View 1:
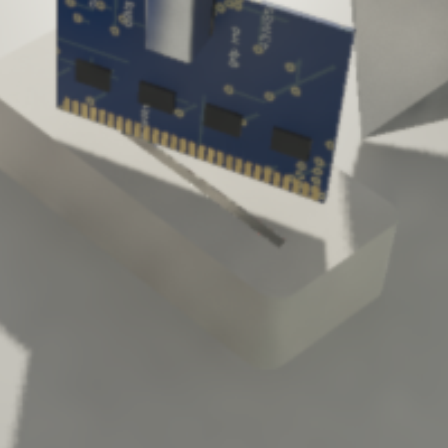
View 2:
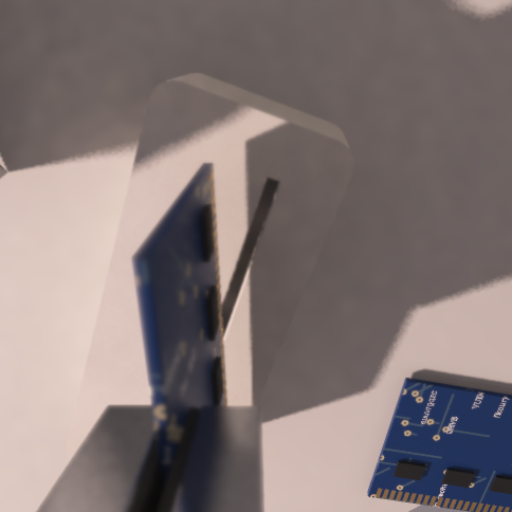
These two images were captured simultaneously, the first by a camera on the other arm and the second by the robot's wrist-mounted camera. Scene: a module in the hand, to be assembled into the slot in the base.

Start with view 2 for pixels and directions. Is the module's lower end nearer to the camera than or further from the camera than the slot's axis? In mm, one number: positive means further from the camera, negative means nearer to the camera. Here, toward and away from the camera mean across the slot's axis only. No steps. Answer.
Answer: -2.0

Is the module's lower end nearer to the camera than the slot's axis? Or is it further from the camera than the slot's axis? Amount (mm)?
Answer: nearer, 2.0 mm

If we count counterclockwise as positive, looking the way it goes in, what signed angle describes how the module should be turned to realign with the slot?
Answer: -19.6°
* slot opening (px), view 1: (173, 164)
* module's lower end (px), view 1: (187, 153)
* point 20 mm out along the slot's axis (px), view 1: (179, 86)
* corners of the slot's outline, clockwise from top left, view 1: (70, 95), (78, 91), (286, 239), (277, 245)
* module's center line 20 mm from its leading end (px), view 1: (193, 74)
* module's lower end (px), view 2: (218, 314)
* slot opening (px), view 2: (225, 316)
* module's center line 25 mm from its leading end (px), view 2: (193, 397)
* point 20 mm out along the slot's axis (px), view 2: (208, 376)
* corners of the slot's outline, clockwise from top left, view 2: (266, 178), (279, 183), (192, 426), (182, 423)
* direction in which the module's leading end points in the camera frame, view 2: [-0.01, -0.40, 0.92]
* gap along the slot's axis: 3.4 mm
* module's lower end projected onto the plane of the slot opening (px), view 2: (220, 305)
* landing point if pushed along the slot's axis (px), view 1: (185, 166)
